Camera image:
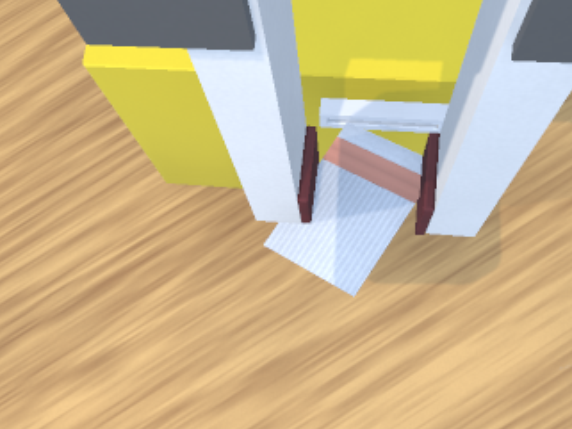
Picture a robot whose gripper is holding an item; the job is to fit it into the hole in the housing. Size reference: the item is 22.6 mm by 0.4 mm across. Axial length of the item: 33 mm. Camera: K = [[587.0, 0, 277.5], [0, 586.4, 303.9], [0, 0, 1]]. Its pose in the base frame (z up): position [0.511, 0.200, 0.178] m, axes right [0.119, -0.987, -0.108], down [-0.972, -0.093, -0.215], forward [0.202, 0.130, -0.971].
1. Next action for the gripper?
Swing the item's back end 27° right, pivoting on its leading end. Roll it 9° clockwise, as seen from its back end. Move the item 2.6 mm left and 4.4 mm to the far side. Then push it straight in.

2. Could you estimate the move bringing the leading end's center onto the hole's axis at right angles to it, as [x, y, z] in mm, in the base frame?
[0.0, 2.5, -4.4]

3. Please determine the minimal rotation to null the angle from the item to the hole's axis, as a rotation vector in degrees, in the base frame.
[0, 0, 27]

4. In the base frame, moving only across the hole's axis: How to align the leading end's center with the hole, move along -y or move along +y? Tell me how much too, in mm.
+y, 2.5 mm

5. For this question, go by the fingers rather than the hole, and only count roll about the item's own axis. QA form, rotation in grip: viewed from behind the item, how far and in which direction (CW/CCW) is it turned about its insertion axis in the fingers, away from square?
9° CCW

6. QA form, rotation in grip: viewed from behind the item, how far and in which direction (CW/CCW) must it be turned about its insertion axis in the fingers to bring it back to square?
9° CW

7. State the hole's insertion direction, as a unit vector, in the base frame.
[1.00, 0.00, 0.00]

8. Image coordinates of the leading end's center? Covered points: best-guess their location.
(392, 142)

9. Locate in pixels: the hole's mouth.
(382, 124)

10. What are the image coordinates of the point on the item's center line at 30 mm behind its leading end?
(315, 258)

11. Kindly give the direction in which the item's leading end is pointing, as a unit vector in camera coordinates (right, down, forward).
[0.55, -0.83, 0.12]

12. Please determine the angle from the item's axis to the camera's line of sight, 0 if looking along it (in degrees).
65°

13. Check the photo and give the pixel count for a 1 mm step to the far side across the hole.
2.3

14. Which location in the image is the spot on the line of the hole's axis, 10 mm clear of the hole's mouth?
(378, 165)

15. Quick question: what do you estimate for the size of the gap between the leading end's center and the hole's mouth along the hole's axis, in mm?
6.7 mm

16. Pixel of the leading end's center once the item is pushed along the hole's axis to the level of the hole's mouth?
(395, 114)
